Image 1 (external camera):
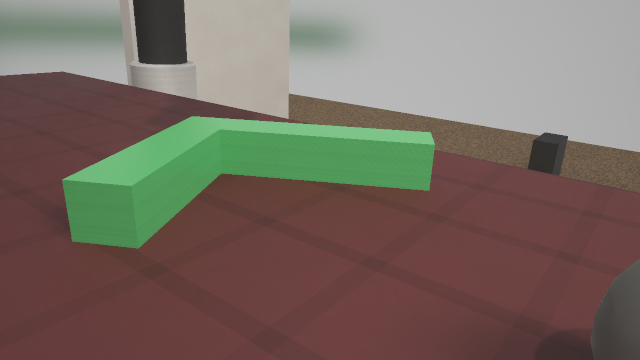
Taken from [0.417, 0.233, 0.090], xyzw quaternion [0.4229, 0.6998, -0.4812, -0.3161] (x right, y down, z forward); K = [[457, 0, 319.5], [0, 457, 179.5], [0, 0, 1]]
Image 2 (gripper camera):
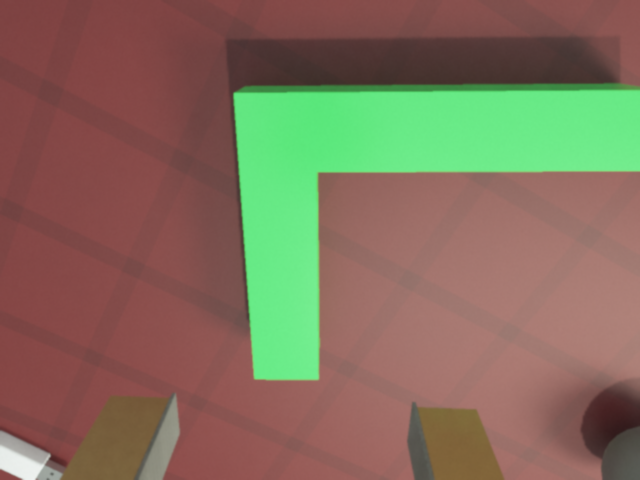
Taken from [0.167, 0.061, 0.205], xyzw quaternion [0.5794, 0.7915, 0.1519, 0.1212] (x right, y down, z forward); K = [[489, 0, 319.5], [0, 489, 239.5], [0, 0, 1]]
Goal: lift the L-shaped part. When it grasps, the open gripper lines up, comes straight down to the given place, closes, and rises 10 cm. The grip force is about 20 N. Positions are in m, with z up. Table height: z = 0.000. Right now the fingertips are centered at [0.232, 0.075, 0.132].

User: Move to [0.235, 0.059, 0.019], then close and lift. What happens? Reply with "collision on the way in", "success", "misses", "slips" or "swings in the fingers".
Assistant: success

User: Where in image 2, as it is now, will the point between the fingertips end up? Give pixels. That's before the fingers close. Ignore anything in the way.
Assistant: [271, 213]

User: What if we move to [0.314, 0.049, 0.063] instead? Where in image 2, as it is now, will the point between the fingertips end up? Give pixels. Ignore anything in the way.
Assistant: [180, 431]
